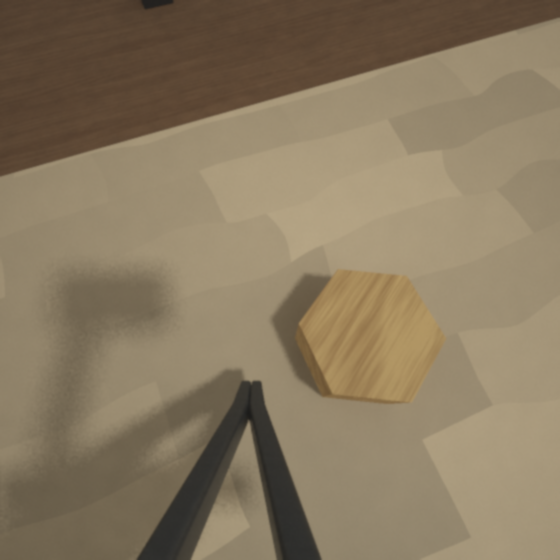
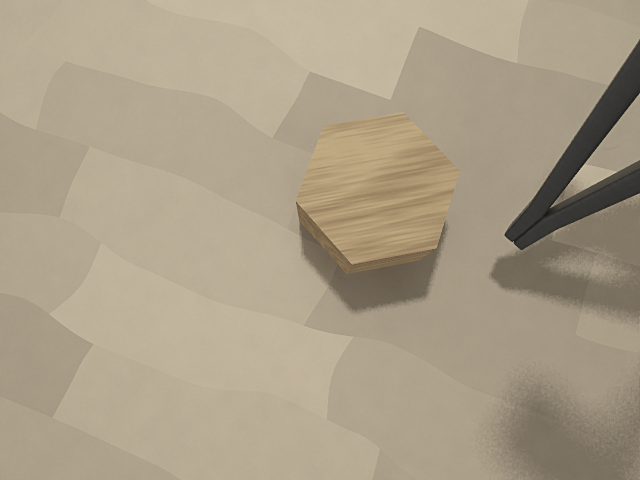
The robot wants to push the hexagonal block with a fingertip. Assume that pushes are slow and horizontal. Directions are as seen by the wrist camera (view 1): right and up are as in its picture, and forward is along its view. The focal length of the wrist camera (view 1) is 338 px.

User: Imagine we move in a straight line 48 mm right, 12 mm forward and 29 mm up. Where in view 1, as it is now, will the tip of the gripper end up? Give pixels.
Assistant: (355, 319)

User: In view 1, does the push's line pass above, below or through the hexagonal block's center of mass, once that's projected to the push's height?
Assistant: Above it

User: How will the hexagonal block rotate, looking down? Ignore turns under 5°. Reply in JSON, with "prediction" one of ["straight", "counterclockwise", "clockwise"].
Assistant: {"prediction": "clockwise"}

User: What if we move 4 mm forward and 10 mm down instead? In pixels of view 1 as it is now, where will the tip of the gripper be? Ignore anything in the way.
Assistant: (252, 409)

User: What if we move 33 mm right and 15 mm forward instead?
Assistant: (322, 380)

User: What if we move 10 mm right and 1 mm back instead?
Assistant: (275, 391)
